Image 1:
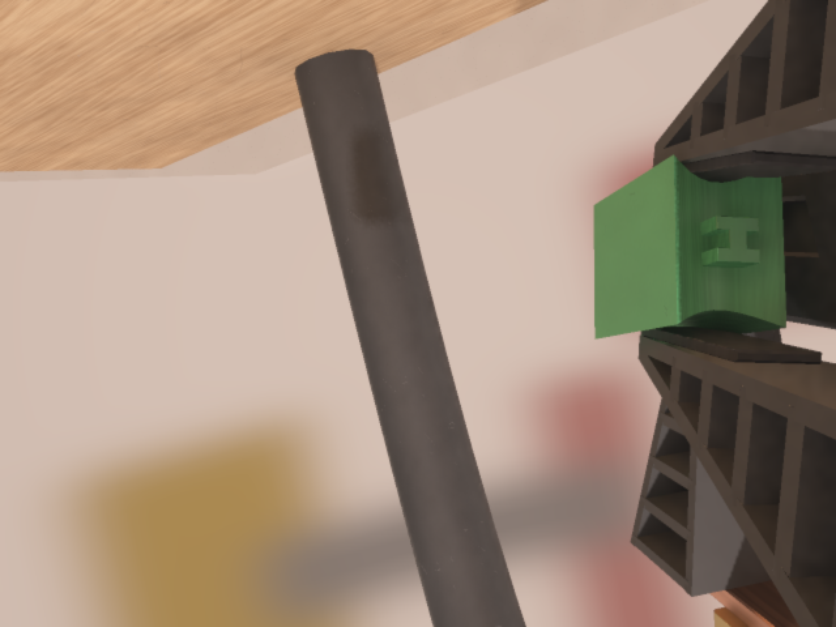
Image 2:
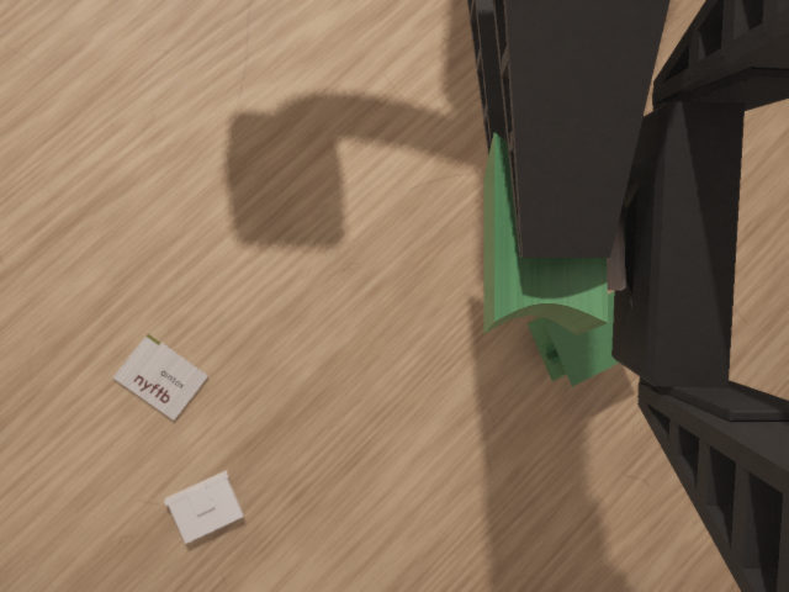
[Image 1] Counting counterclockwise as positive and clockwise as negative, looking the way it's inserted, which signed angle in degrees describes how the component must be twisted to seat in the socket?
-12°

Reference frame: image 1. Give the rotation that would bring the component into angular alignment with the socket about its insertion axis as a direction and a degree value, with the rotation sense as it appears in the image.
clockwise 12 deg

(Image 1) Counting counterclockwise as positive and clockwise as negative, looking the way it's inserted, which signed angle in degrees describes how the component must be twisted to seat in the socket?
-12°

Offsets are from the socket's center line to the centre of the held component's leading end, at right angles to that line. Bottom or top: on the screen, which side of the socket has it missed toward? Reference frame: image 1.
bottom

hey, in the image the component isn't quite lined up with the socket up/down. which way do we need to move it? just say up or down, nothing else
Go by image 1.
up

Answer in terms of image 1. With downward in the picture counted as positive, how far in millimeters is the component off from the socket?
+7.9 mm
